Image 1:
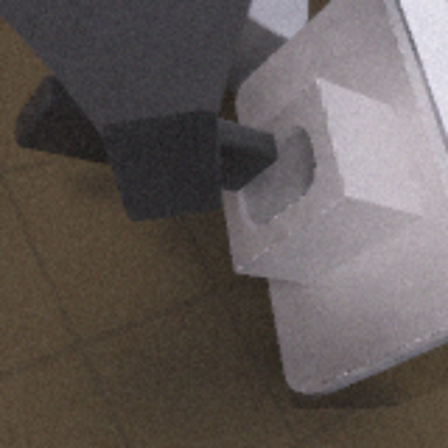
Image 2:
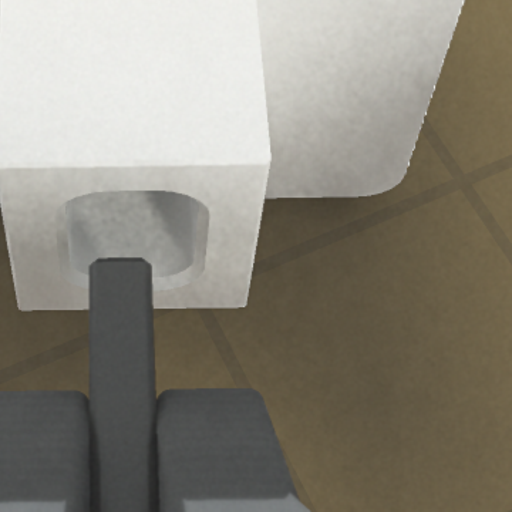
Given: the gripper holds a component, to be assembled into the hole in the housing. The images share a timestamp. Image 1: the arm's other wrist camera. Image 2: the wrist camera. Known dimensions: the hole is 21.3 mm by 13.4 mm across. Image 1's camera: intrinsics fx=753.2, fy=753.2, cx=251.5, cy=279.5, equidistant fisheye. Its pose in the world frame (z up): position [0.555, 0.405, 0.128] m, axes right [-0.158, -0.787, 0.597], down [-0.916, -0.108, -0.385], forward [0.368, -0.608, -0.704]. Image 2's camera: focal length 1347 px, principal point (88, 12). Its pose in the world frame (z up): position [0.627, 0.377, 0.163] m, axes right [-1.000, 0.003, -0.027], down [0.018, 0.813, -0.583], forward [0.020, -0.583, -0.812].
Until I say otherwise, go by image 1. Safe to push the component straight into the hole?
Yes. It's lined up and straight, so slide it straight in.
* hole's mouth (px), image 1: (273, 178)
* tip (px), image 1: (256, 164)
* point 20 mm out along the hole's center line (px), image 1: (188, 157)
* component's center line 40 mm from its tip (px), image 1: (64, 117)
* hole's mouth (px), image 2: (132, 244)
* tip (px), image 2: (120, 284)
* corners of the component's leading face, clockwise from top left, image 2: (97, 257), (143, 257), (142, 308), (99, 309)
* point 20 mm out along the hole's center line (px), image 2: (136, 437)
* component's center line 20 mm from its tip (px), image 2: (124, 486)
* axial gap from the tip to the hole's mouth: 5.0 mm
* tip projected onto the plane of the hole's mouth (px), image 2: (119, 239)
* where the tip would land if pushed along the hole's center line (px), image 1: (276, 169)
